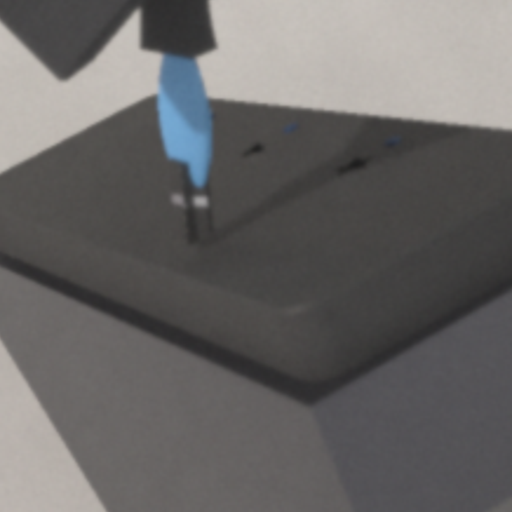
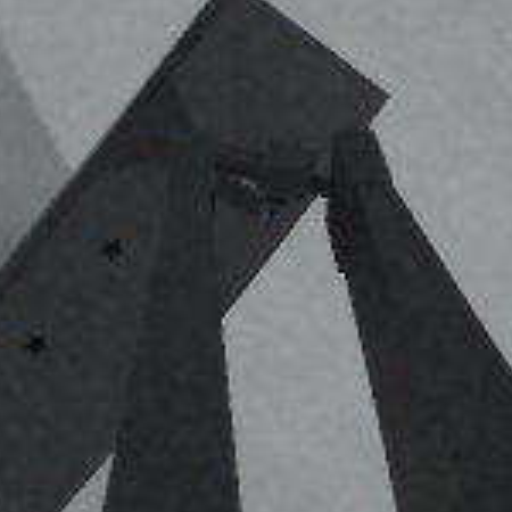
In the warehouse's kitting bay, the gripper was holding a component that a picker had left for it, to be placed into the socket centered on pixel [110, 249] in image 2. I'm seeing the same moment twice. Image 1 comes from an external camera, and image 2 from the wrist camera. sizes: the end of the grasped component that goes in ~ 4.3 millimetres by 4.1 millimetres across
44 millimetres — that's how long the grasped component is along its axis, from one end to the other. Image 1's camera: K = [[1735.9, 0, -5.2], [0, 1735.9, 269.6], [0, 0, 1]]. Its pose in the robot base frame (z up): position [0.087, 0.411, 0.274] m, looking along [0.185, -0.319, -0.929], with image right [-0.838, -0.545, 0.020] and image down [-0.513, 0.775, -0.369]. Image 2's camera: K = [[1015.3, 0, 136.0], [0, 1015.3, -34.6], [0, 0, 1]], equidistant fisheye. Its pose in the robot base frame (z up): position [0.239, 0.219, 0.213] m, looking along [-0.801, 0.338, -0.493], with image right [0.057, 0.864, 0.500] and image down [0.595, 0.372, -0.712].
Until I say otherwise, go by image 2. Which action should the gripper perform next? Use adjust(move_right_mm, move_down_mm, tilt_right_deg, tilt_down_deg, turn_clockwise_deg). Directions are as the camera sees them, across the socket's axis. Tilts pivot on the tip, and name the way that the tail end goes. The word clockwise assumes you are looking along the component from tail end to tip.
adjust(-32.3, 7.7, 2, 18, 19)
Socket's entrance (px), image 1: [255, 149]
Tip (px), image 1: [196, 238]
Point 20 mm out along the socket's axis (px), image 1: [197, 11]
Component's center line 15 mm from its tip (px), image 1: [184, 116]
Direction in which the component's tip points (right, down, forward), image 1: [0.13, 0.90, 0.41]
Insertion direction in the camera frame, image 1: [0.41, 0.88, 0.25]
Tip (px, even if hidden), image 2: [266, 212]
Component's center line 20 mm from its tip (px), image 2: [275, 195]
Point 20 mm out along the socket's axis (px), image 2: [107, 269]
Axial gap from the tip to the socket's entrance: 1.1 mm
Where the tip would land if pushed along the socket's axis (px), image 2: [266, 212]
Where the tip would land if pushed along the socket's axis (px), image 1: [199, 246]
